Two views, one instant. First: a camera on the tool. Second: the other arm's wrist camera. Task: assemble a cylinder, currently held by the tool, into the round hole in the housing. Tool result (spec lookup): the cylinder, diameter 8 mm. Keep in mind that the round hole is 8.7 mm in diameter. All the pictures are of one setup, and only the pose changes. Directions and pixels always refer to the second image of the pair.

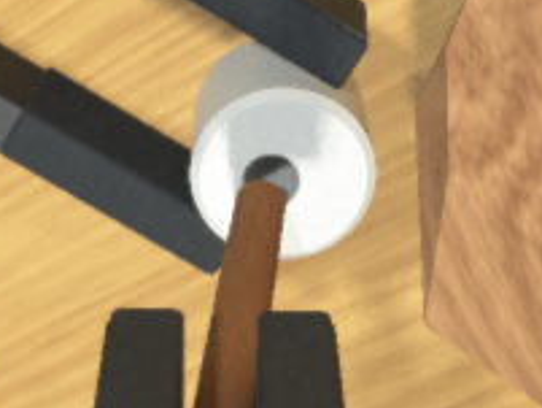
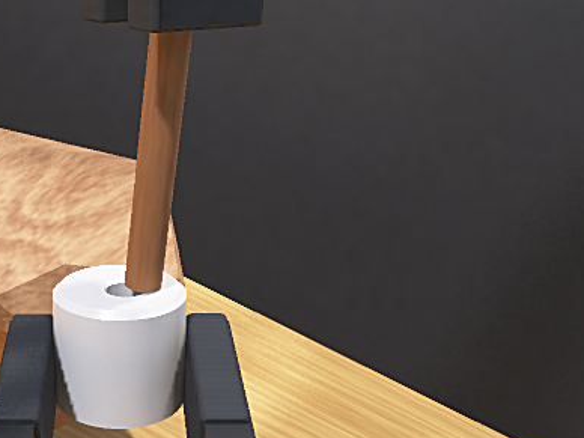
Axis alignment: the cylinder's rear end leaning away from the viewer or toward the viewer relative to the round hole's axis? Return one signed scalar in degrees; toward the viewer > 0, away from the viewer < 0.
3
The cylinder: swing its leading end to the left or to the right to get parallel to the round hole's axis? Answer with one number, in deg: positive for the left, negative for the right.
-5
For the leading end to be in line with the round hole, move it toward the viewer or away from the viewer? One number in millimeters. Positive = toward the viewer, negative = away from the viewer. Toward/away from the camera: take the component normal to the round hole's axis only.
0
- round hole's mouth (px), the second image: (125, 288)

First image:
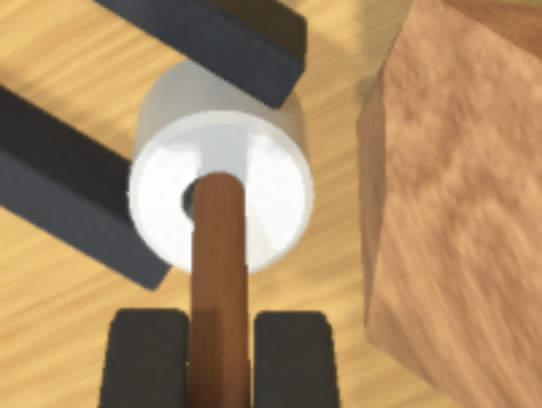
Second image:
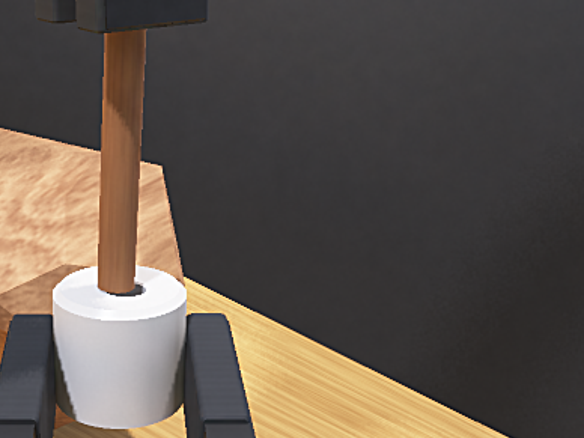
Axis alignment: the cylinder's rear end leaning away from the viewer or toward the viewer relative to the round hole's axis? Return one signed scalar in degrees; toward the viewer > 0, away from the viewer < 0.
-1
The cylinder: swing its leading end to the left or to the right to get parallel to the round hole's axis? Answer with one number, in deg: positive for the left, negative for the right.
-2
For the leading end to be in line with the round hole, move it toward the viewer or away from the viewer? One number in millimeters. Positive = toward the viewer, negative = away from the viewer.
0
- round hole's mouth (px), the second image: (125, 288)

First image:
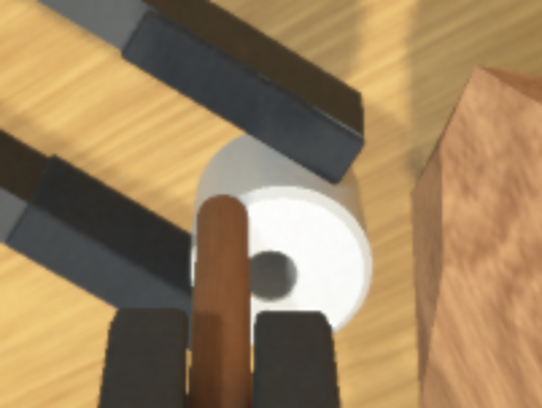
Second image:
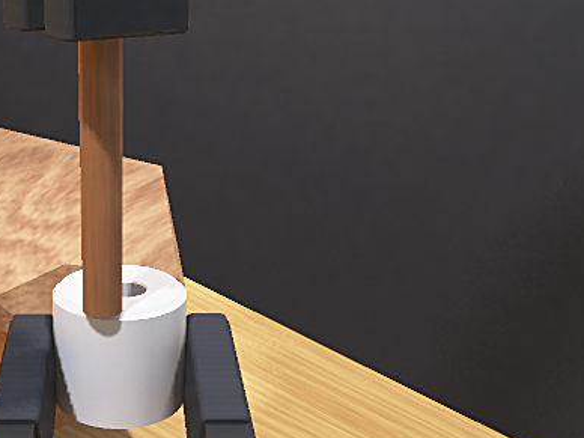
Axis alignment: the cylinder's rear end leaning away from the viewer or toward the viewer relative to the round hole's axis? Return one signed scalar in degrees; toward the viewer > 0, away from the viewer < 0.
0
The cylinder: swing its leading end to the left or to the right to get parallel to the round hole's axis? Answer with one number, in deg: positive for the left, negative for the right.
0
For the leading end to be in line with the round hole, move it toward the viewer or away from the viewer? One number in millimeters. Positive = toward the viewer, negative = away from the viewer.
-12
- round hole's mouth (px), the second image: (125, 288)

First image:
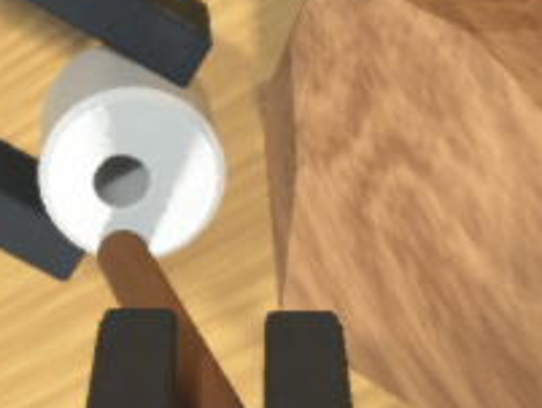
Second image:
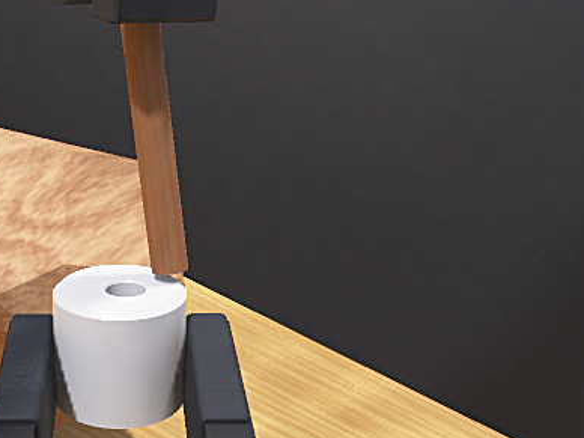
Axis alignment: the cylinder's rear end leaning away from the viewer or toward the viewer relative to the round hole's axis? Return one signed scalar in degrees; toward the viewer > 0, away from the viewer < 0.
-6
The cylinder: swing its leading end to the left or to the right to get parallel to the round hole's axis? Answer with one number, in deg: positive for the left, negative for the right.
8
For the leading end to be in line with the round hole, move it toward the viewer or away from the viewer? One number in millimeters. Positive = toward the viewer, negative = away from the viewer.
6
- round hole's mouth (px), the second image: (125, 288)

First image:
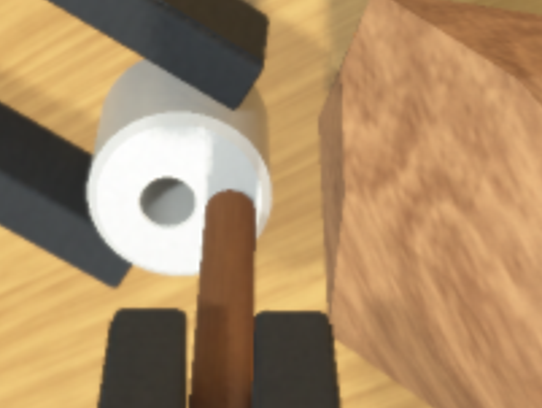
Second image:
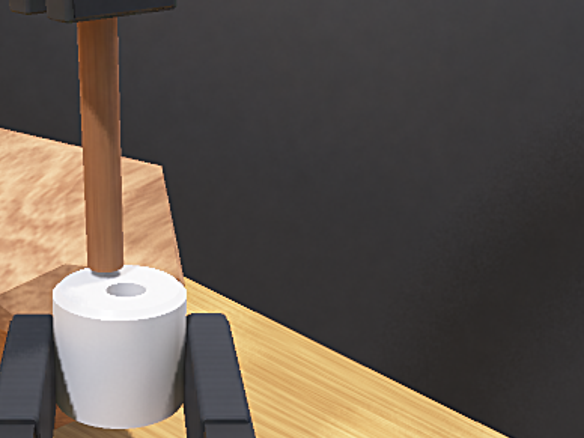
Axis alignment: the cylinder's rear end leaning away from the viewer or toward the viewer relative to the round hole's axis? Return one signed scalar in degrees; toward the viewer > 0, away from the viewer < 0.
2
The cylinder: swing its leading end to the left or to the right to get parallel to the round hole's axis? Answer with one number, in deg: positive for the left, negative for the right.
1
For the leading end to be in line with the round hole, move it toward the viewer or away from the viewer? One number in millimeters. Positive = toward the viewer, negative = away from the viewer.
9
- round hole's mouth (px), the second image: (125, 288)
